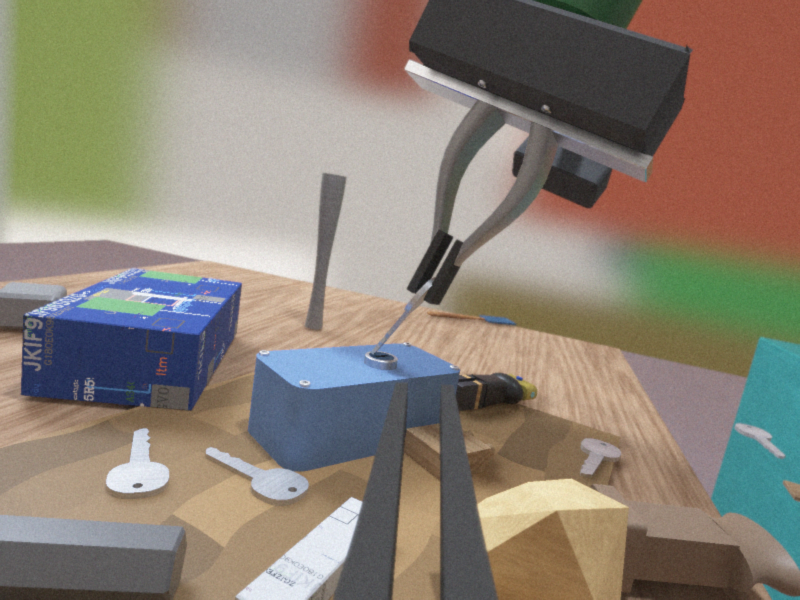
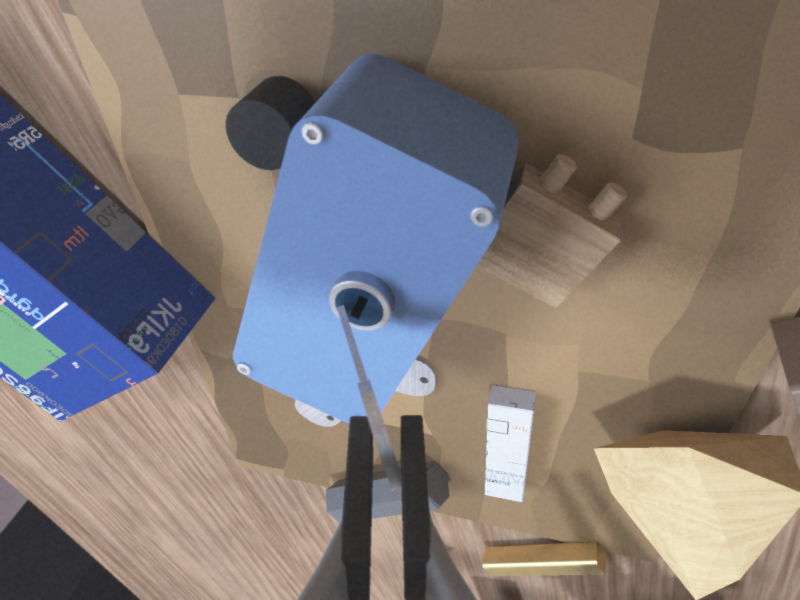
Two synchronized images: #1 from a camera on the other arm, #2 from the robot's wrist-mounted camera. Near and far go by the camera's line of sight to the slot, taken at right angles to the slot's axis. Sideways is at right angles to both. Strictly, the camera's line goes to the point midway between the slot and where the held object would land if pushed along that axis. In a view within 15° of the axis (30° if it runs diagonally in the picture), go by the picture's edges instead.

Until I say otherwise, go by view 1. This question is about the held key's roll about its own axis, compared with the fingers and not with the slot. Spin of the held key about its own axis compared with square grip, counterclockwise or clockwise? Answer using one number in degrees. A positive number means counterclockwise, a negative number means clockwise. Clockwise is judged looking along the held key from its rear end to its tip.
11
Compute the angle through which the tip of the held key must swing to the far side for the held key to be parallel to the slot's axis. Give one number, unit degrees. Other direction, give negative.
-14
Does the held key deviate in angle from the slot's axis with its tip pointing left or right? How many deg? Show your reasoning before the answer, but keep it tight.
Tip at (372, 353)
50 mm back along its center line: (427, 288)
If it were straight, that would be at (386, 265)
The difference has a component of 43.7 px right
At about 1.86 px/mm, that's 43.7 / 1.86 = 23.5 mm
Its rear end leans asin(23.5 / 50) = 28° that way, so its tip points left
So: left, 28 degrees
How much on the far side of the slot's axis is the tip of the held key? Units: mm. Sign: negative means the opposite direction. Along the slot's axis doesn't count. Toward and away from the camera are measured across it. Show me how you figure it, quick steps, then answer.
View 1: tip at (372, 353), slot at (381, 356)
View 2: tip at (341, 310), slot at (359, 307)
Let g be the gap along the axis, d the offset away from view 1's camera, and s the offset to the right in view 1
s ≈ -5.3 mm
In view 1 it looks 0.9 mm out along the axis: 0.96 g + 0.29 d = 0.9
In view 2 it looks -4.1 mm across the axis (right is positive): -0.78 d + 0.63 s = -4.1
Solving: g = 0.6 mm, d = 1.0 mm
So: 1.0
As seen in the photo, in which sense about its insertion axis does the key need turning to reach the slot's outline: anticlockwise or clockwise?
clockwise
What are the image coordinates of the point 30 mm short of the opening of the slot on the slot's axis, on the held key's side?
(390, 304)
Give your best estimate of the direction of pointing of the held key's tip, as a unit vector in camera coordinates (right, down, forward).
[-0.60, 0.72, 0.35]
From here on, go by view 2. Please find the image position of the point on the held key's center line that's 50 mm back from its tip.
(386, 450)
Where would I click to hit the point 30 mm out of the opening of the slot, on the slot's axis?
(320, 387)
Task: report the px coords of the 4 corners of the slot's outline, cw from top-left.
(359, 295), (368, 299), (358, 319), (350, 315)
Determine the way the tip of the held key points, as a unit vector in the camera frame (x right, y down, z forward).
[-0.27, -0.60, 0.75]
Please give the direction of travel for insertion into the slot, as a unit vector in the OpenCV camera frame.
[0.26, -0.64, 0.72]
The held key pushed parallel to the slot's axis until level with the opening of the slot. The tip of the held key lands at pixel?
(342, 309)
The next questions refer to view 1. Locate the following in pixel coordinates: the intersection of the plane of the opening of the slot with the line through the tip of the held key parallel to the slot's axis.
(372, 354)
